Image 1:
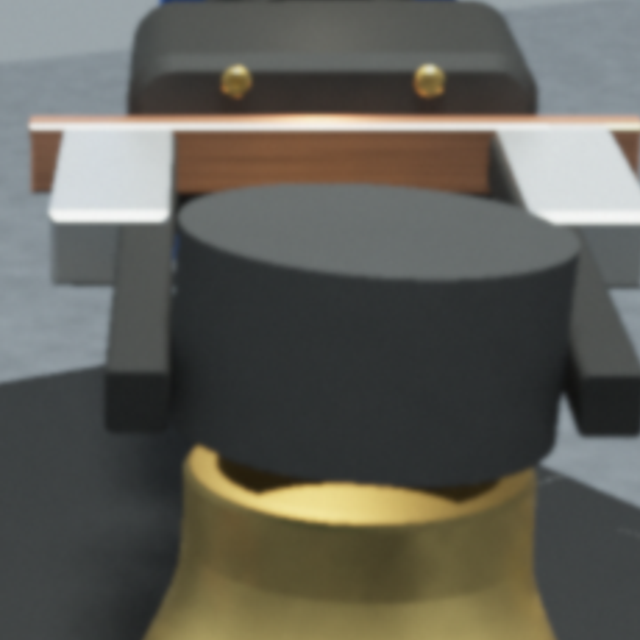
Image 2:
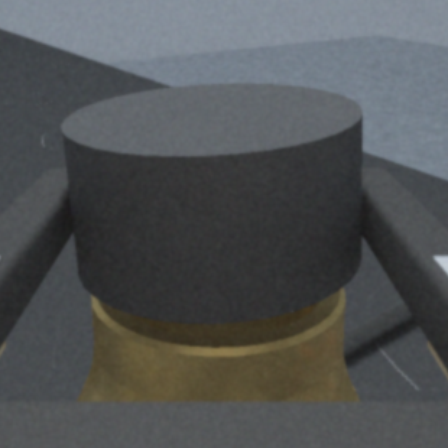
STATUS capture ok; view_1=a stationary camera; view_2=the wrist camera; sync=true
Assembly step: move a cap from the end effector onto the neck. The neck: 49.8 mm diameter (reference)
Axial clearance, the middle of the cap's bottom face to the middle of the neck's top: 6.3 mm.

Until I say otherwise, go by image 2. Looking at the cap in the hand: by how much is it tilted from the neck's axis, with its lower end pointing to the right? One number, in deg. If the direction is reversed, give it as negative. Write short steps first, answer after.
Lower end at (219, 254)
20 mm back along its center line: (214, 156)
If it were straight, that would be at (219, 156)
The difference has a component of 5.4 px to the left
At about 5.32 px/mm, that's 5.4 / 5.32 = 1.0 mm
Its top leans asin(1.0 / 20) = 3° that way, so its lower end points to the right
Answer: 3
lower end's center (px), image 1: (358, 422)
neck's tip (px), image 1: (358, 463)
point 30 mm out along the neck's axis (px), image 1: (365, 259)
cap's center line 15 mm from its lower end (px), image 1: (368, 320)
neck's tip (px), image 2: (218, 283)
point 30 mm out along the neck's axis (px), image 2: (218, 137)
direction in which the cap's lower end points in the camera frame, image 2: [0.05, 0.96, 0.29]
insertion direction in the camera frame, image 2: [0.00, 0.96, 0.29]
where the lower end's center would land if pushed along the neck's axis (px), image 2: (219, 283)
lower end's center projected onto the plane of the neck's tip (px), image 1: (357, 463)
